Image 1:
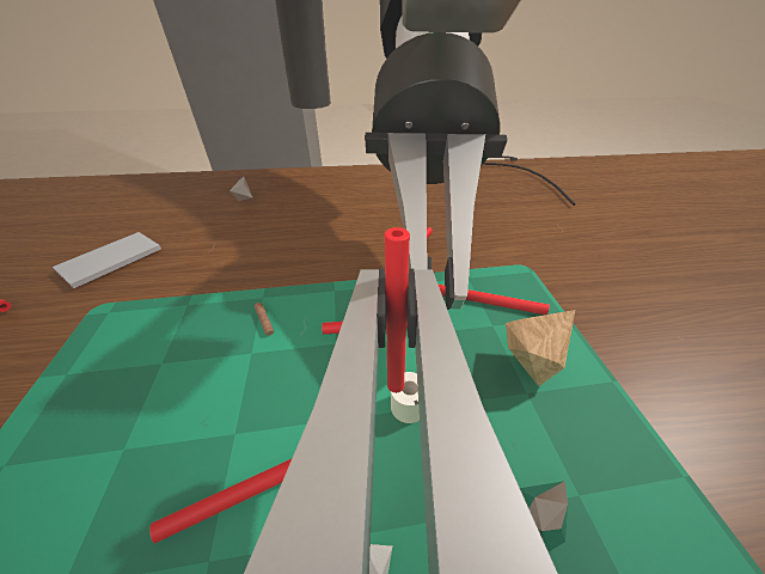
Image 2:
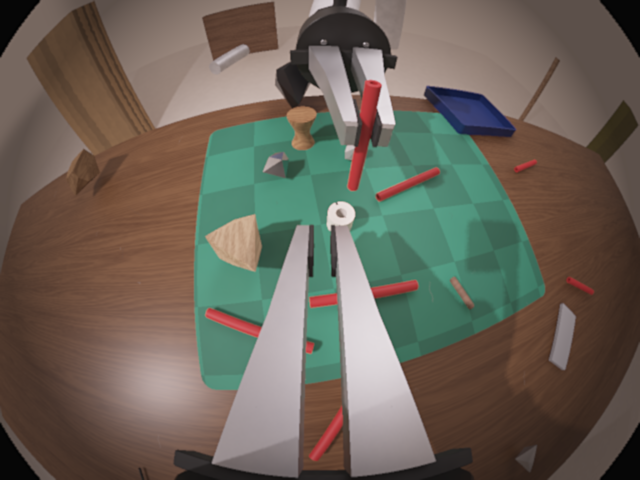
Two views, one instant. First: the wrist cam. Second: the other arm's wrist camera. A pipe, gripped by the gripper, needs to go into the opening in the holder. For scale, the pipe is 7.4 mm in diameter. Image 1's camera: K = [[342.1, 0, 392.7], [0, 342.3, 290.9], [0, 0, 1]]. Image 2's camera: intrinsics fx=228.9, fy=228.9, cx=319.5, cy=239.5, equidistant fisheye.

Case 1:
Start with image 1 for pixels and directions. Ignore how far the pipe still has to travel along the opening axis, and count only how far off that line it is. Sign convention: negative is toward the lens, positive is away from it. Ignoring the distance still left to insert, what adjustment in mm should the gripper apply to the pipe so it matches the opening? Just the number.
10.6
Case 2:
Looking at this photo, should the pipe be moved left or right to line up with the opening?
It should be moved right.
